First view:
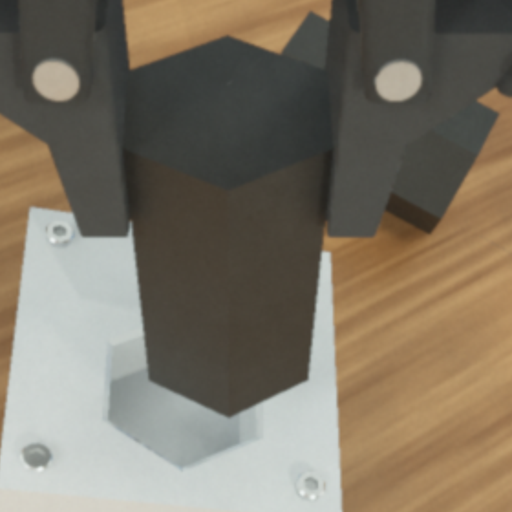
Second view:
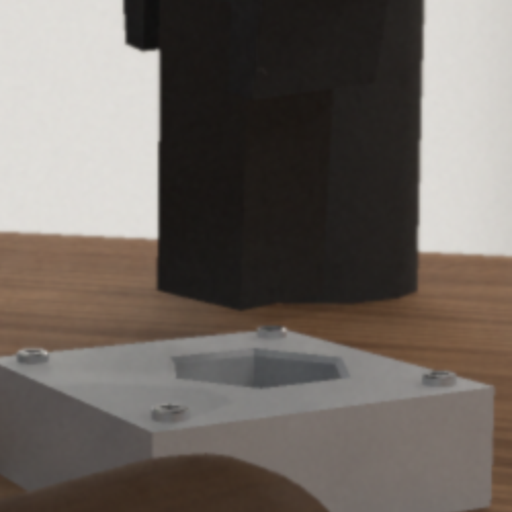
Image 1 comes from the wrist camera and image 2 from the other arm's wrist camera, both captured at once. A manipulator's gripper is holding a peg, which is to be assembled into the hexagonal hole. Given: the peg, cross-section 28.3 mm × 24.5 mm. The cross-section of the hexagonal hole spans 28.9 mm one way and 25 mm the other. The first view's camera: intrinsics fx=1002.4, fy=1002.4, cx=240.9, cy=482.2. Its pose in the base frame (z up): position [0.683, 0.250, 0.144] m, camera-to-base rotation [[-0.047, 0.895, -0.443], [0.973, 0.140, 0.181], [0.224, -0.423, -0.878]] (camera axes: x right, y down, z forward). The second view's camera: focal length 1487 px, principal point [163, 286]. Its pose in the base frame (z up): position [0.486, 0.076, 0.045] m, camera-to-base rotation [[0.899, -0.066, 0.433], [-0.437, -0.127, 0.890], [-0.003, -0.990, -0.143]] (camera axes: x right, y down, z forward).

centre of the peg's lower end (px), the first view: [228, 344]
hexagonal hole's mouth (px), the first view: [185, 388]
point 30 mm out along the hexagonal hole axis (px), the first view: [222, 281]
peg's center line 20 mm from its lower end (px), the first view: [228, 253]
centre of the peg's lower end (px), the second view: [238, 275]
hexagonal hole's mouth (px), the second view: [256, 367]
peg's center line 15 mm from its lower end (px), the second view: [241, 181]
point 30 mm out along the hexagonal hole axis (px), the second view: [258, 169]
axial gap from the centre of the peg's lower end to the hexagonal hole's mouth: 13.6 mm
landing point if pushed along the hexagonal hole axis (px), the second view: [238, 362]
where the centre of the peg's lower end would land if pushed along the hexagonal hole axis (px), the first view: [211, 388]
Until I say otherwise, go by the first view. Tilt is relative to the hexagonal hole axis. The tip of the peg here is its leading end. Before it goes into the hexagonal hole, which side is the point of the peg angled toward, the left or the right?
It's angled toward the right.
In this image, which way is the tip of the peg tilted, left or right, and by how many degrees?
Right, 14 degrees
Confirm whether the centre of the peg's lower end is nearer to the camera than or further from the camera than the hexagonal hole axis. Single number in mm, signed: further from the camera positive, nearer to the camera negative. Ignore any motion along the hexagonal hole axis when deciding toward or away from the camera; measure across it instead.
1.8
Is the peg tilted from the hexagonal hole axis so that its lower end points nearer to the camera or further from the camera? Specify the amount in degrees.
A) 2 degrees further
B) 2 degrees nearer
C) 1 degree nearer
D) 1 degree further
B
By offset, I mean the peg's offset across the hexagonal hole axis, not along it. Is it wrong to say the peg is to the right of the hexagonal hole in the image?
No
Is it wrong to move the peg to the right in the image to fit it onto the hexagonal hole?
Yes
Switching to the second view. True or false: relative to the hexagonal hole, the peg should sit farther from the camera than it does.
False
